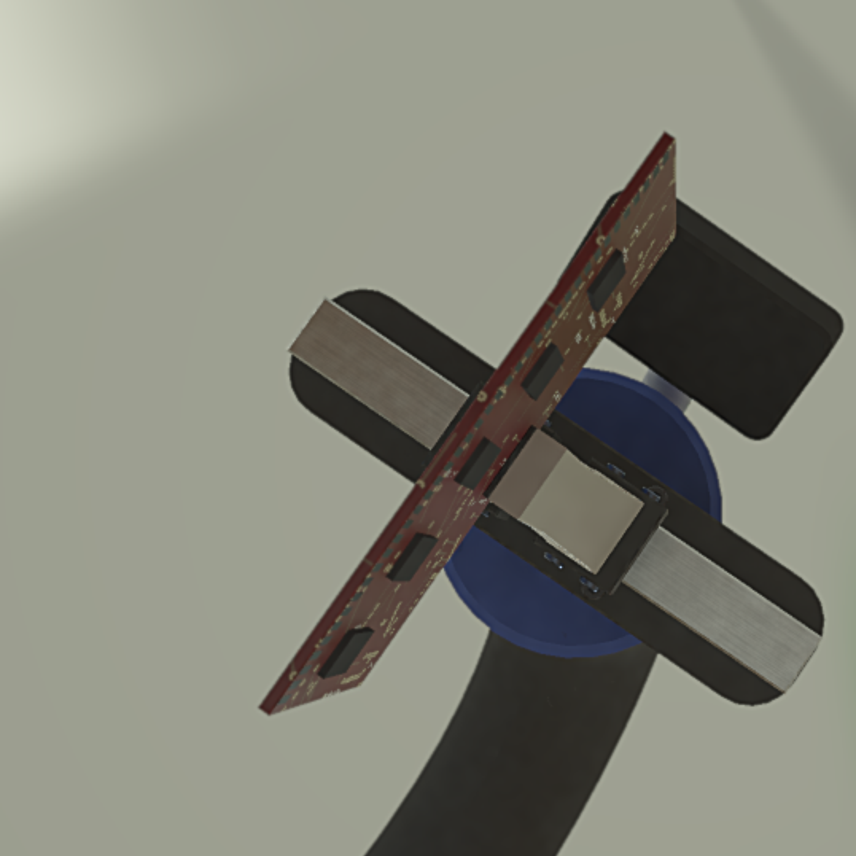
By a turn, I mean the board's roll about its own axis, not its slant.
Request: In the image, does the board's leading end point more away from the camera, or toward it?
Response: Toward
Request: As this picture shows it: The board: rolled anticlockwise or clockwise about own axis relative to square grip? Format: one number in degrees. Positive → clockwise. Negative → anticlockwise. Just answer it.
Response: 0
